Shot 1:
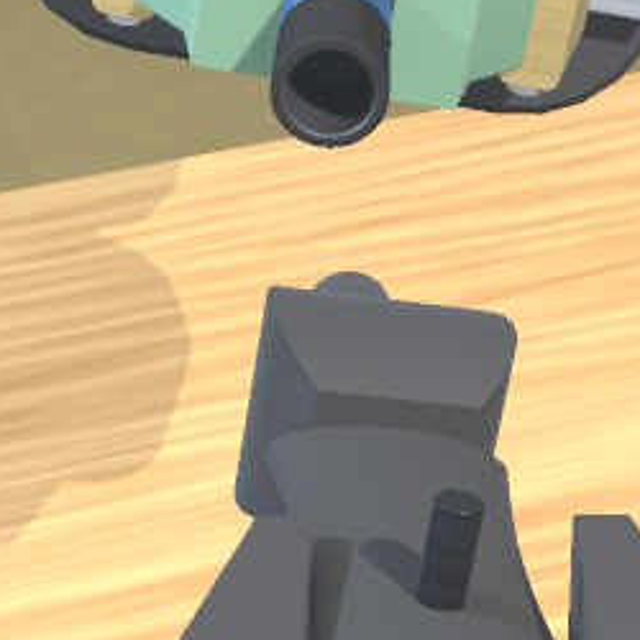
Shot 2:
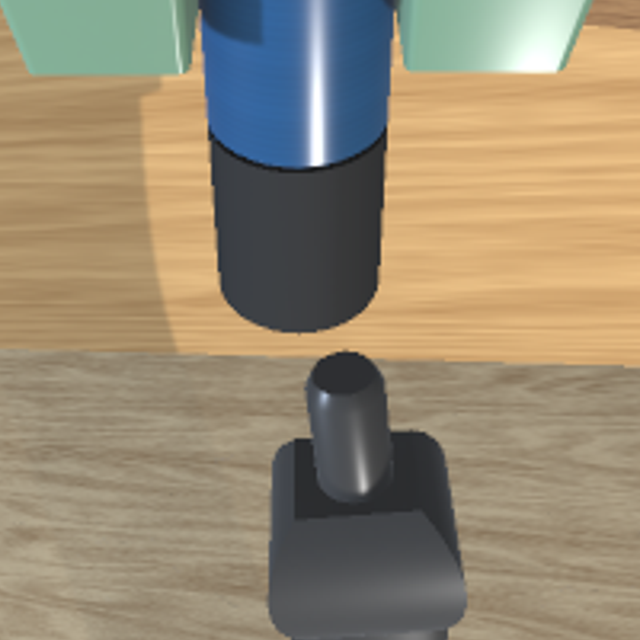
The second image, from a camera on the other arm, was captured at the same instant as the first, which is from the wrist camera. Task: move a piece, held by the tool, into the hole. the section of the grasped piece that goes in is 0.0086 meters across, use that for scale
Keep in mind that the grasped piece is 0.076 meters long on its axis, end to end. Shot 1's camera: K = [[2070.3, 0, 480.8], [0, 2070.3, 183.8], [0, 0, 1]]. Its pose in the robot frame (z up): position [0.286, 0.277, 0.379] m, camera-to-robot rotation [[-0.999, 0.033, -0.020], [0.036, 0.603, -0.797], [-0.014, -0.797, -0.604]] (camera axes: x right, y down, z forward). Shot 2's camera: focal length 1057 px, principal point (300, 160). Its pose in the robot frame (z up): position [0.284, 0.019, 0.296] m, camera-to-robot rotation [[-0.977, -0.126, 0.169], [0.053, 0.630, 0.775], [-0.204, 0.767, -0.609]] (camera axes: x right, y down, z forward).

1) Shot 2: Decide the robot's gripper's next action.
Tilt the piece's tail end 6° left and 7° away from the camera, pivoting on its tip. Move the piece 4 mm left and 12 mm toward the camera. Then guide it straight in.
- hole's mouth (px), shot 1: (329, 93)
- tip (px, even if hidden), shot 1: (345, 305)
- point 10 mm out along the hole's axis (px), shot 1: (326, 129)
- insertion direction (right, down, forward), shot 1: [-0.03, -0.40, 0.91]
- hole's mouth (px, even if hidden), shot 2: (299, 277)
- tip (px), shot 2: (343, 372)
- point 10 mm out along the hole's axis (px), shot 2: (299, 360)
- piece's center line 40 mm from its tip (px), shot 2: (372, 612)
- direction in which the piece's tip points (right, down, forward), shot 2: [-0.11, -0.85, -0.51]
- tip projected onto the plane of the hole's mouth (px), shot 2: (348, 184)
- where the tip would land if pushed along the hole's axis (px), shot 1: (352, 199)
